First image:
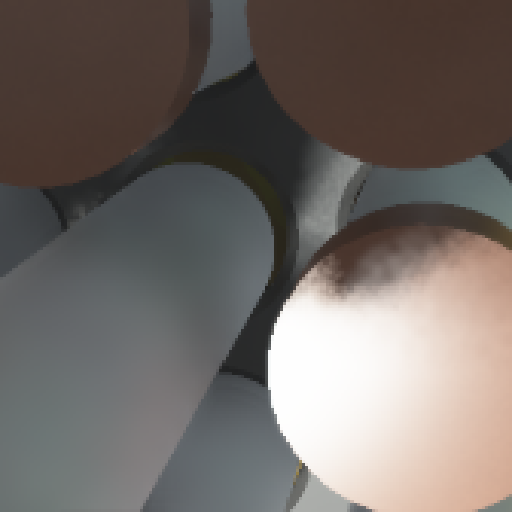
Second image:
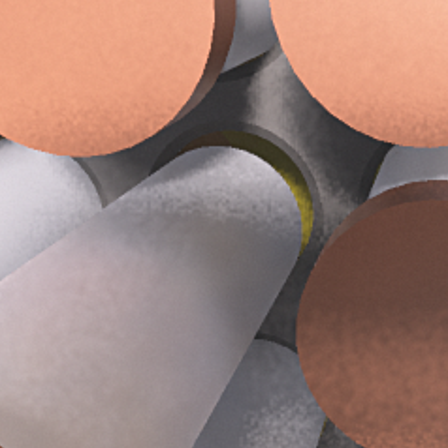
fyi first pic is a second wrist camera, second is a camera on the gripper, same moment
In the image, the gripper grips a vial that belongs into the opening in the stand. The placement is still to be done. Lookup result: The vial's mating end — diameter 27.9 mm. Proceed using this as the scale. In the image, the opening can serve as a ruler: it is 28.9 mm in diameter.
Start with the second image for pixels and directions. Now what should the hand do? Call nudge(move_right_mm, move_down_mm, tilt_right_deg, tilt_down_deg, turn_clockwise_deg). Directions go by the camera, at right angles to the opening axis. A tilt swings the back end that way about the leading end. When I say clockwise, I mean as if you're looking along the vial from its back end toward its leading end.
nudge(-0.1, -0.4, 0, 0, 0)
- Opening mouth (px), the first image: [201, 236]
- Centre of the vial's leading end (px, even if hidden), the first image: [190, 246]
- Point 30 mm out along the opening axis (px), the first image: [162, 280]
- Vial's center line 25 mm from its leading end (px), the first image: [155, 285]
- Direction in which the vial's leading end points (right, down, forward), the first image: [0.04, -0.42, 0.91]
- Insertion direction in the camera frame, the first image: [0.04, -0.42, 0.91]
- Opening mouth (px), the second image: [233, 212]
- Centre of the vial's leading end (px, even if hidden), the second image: [224, 226]
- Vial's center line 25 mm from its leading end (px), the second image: [192, 261]
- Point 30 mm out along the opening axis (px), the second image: [197, 252]
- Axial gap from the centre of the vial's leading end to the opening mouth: 9.1 mm
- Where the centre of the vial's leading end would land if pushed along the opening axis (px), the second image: [234, 215]
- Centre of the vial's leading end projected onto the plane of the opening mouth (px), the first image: [201, 234]
